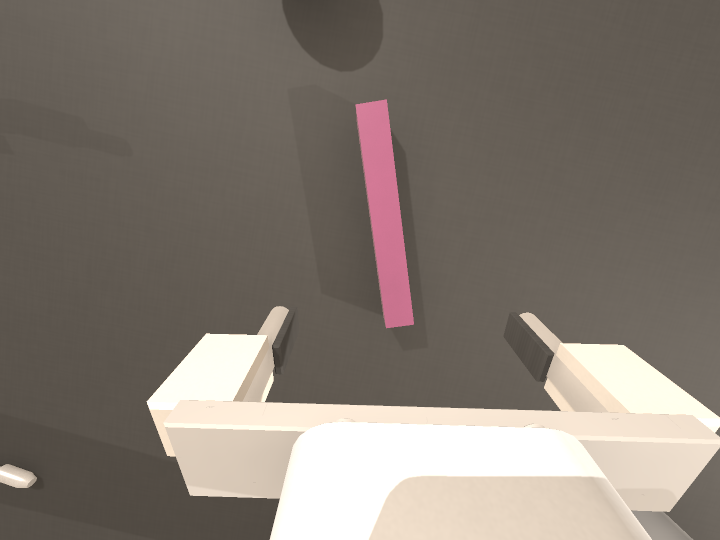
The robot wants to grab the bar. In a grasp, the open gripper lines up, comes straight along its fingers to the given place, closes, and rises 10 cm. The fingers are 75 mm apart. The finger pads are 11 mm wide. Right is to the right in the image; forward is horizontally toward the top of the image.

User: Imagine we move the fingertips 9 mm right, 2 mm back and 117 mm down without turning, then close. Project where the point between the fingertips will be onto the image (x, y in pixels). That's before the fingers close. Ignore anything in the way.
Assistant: (393, 275)

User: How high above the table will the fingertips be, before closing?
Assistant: 14 mm

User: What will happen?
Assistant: It's held firmly, and lifts cleanly.

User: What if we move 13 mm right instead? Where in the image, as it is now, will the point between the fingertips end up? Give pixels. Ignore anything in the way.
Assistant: (439, 321)

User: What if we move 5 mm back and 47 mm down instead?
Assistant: (389, 301)
